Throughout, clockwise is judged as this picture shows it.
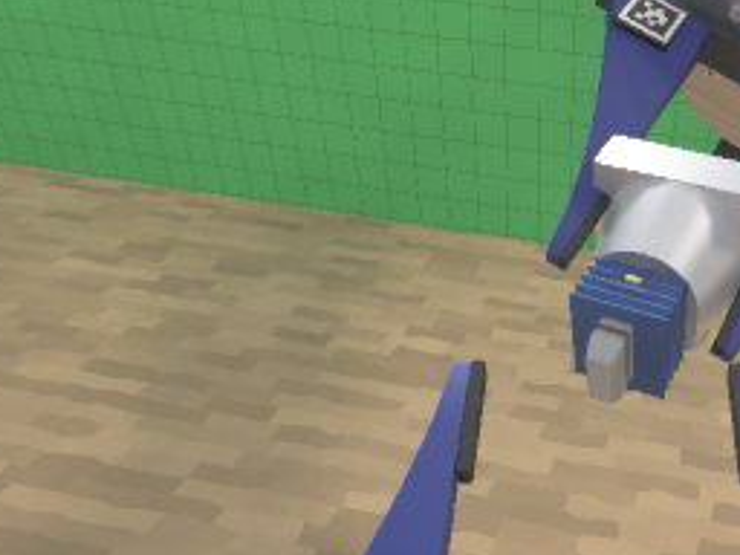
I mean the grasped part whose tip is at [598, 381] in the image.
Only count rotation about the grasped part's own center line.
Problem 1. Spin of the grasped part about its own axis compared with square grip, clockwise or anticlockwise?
anticlockwise
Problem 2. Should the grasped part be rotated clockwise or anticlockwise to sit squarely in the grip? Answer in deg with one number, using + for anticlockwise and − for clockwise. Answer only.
-20.0
